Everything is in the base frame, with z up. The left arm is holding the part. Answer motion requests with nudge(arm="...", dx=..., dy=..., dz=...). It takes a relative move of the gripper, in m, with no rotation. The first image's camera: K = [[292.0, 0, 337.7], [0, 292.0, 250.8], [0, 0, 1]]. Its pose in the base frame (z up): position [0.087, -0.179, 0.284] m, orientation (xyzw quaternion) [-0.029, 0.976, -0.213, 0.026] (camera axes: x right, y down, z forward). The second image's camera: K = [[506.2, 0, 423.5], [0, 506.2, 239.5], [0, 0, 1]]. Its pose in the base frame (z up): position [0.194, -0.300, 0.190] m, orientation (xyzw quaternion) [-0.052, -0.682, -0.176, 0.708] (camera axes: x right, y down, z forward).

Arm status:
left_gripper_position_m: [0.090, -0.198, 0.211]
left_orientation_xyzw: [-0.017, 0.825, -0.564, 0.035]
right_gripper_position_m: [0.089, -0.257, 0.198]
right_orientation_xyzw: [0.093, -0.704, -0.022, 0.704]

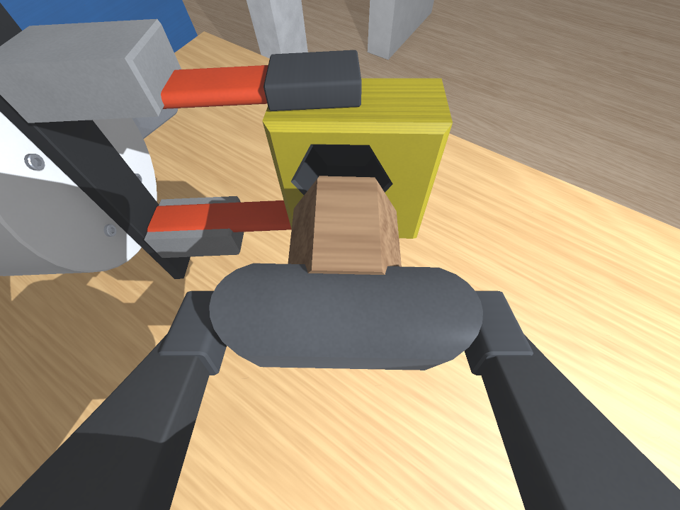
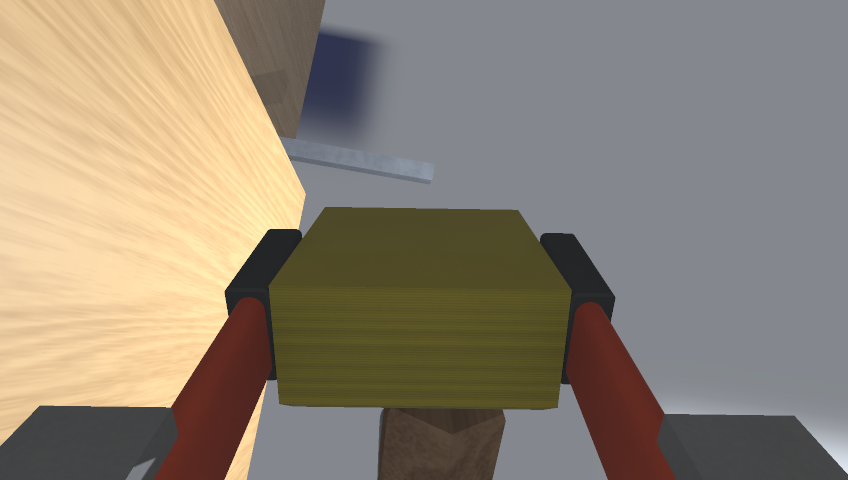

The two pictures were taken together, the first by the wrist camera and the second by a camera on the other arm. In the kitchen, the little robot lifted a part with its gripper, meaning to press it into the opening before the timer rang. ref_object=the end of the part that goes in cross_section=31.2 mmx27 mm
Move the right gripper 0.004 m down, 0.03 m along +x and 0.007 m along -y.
nudge(arm="right", dx=0.030, dy=-0.007, dz=-0.004)
